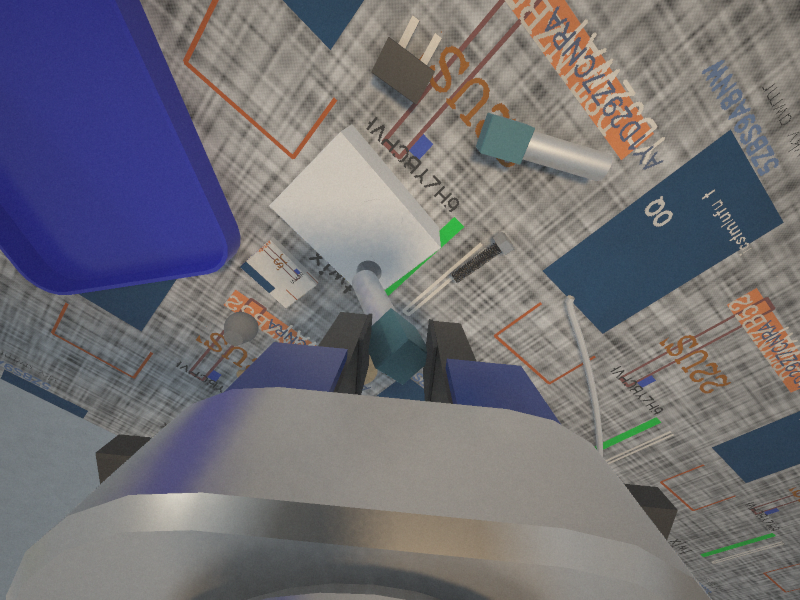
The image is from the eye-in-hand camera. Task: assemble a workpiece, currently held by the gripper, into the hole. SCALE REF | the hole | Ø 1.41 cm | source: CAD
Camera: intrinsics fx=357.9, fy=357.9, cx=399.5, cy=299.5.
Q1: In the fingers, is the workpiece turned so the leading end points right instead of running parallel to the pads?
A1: No
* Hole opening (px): [369, 272]
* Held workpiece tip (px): [364, 281]
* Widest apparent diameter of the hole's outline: 25 px
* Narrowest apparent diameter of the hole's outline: 22 px
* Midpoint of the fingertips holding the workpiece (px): [398, 343]
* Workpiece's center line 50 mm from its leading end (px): [393, 339]
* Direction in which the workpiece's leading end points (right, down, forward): [-0.32, -0.53, 0.79]
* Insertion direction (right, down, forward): [0.06, -0.52, 0.85]
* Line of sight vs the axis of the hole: 28 deg
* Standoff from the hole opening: 10.4 mm
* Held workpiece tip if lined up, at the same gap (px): [366, 281]
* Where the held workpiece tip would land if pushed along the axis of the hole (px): [367, 272]
